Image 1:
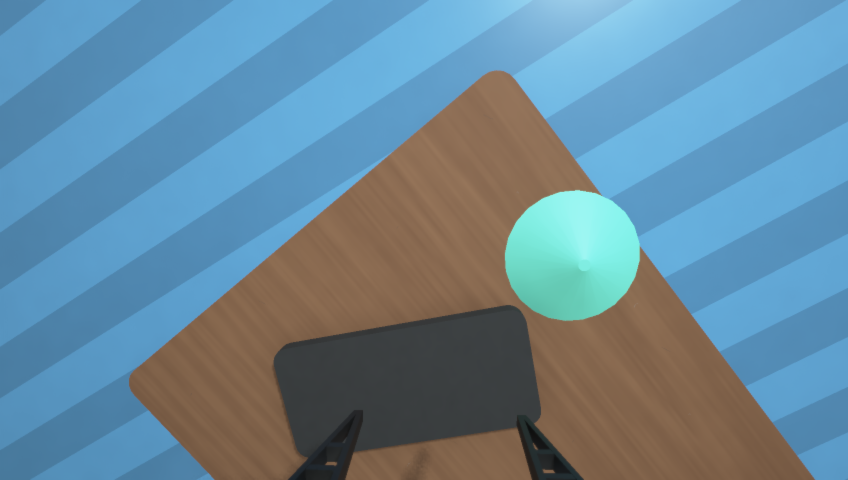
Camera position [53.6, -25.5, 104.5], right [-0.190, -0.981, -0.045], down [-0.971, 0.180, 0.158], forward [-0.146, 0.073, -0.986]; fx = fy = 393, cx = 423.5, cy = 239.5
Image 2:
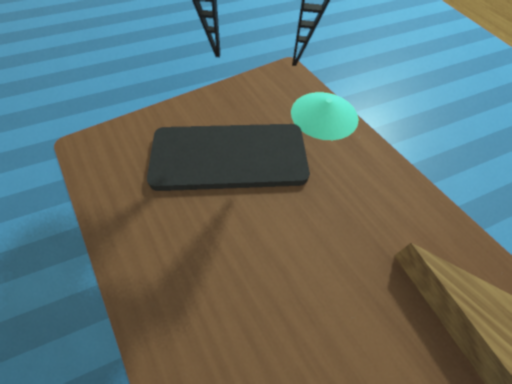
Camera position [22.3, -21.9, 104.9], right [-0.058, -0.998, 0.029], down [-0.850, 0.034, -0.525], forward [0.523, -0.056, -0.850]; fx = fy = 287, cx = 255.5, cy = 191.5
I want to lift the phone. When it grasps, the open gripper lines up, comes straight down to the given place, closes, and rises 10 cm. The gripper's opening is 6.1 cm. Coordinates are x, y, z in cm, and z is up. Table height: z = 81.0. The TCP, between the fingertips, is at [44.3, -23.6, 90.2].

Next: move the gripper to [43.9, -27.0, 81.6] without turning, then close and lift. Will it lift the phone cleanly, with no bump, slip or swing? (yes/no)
no
